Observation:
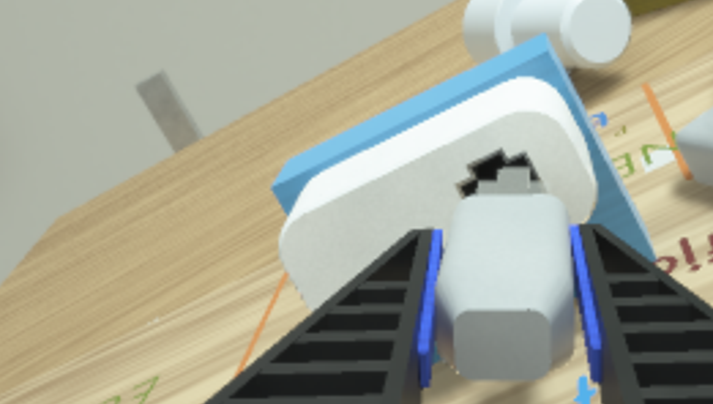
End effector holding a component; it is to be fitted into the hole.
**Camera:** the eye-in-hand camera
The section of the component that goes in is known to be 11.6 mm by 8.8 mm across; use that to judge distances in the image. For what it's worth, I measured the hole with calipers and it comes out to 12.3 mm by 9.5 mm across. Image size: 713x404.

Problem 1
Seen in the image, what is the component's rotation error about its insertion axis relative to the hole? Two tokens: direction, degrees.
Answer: clockwise 26
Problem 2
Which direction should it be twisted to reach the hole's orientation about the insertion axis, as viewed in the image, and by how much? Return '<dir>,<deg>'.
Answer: counterclockwise,26
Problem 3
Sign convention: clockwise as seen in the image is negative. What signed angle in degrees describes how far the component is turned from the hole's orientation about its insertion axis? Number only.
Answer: -26
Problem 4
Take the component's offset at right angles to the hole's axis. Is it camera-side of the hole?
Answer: Yes.
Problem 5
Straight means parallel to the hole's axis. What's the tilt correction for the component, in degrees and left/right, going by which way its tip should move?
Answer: 2° left
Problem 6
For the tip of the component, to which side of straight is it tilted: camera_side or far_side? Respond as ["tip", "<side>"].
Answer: ["tip", "far_side"]
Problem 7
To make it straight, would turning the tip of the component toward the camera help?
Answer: Yes
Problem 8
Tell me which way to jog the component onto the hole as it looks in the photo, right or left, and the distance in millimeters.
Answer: Left, 2.3 millimeters
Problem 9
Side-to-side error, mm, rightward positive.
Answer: 2.3 mm
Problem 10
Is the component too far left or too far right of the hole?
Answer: right
